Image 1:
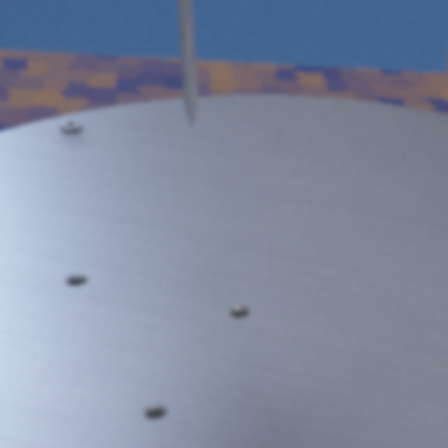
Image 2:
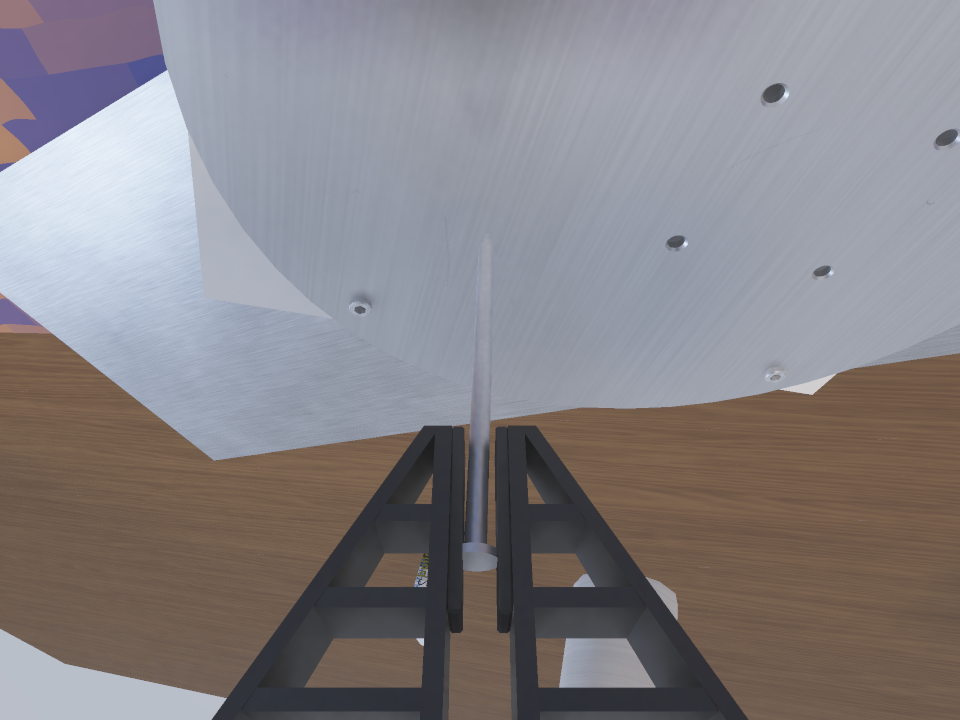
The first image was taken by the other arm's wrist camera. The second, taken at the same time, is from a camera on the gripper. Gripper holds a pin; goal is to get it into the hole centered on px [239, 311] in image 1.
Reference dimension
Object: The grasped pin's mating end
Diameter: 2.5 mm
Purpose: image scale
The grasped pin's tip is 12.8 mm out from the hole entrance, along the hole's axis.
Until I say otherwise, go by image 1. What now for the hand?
Move the pin 5.5 mm right and 44.4 mm toward the camera. Then push it straight in.
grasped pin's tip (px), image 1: [192, 126]
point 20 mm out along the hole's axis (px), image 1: [231, 197]
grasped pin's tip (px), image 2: [487, 233]
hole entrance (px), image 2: [774, 95]
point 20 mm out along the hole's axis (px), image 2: [814, 183]
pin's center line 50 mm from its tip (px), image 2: [475, 544]
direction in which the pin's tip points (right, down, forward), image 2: [0.03, -0.79, 0.62]
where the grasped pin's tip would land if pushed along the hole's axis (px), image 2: [486, 179]
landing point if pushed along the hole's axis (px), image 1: [197, 191]
